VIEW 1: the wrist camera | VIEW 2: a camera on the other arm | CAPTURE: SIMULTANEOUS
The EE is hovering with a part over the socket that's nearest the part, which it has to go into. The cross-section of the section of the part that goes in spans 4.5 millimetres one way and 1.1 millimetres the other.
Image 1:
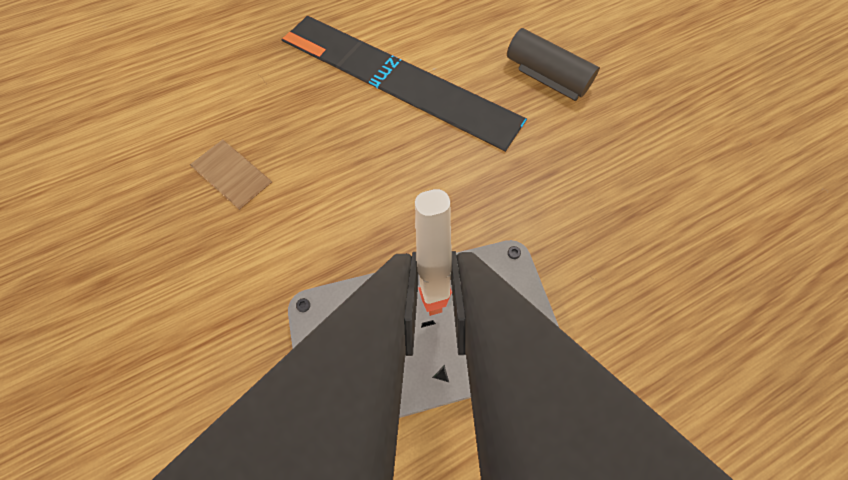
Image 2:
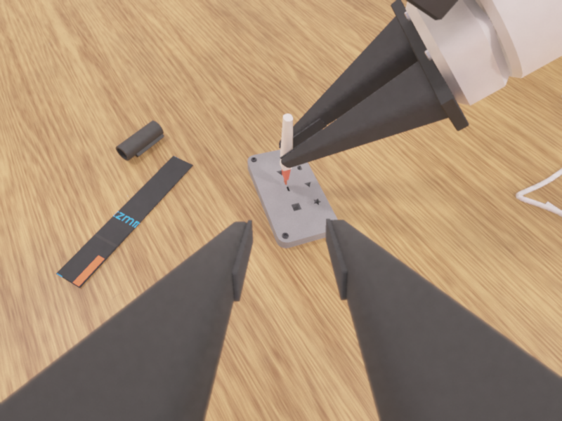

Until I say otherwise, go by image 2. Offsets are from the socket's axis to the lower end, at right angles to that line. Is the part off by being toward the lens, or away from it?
Away from the lens, 1.9 mm.

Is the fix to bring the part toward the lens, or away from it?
Toward the lens, 1.9 mm.

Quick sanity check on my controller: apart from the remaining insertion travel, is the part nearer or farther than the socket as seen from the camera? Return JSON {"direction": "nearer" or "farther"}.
{"direction": "farther"}

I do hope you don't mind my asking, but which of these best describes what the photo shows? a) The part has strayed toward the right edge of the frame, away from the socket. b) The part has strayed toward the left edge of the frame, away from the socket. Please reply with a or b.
b

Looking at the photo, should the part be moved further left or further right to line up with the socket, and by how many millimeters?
Further right, 2.9 mm

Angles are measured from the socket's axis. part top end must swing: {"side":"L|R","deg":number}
{"side":"R","deg":3}

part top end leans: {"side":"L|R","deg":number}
{"side":"L","deg":3}

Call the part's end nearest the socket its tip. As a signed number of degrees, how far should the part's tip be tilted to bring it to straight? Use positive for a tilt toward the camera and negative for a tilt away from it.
+2°

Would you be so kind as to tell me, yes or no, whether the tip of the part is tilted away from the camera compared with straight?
Yes

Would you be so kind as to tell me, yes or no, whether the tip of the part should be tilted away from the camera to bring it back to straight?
No
